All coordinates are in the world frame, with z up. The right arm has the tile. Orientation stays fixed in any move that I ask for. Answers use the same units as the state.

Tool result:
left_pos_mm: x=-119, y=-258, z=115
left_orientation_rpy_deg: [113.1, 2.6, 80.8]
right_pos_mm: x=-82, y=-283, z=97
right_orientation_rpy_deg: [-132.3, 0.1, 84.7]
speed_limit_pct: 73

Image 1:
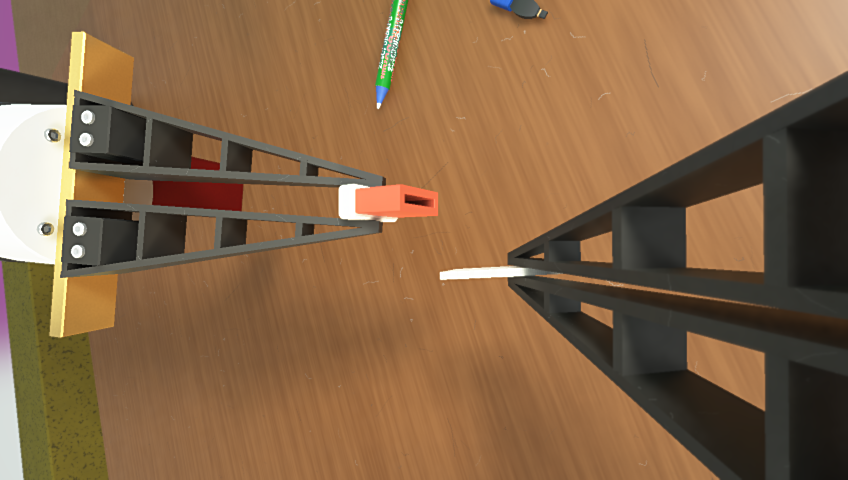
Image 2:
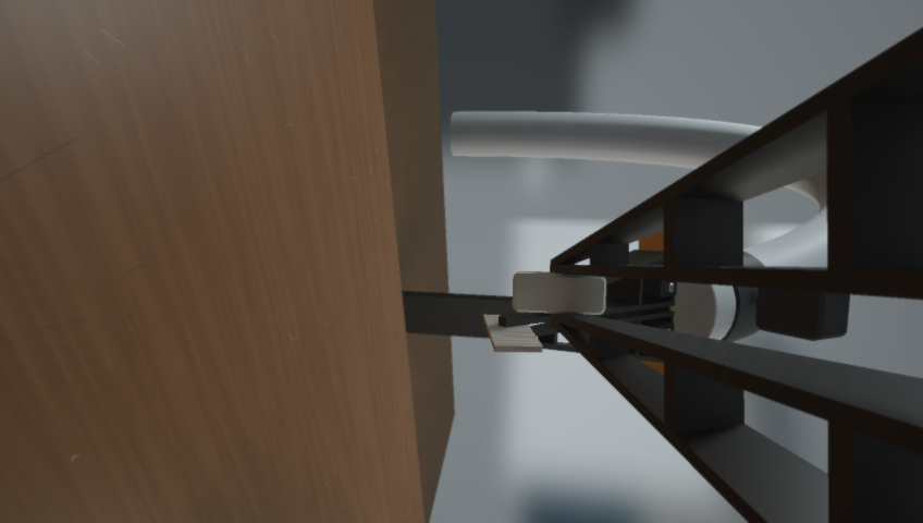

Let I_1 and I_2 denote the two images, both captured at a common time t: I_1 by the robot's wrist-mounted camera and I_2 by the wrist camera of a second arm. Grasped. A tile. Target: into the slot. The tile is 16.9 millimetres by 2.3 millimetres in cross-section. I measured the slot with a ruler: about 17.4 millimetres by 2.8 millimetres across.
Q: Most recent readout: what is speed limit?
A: 73%
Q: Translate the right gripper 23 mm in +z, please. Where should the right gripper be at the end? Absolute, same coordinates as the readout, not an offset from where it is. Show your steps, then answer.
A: Now at x=-82, y=-283, z=97
Move by x=0, y=0, z=23
x: -82 + 0 = -82
y: -283 + 0 = -283
z: 97 + 23 = 120
Final answer: x=-82, y=-283, z=120
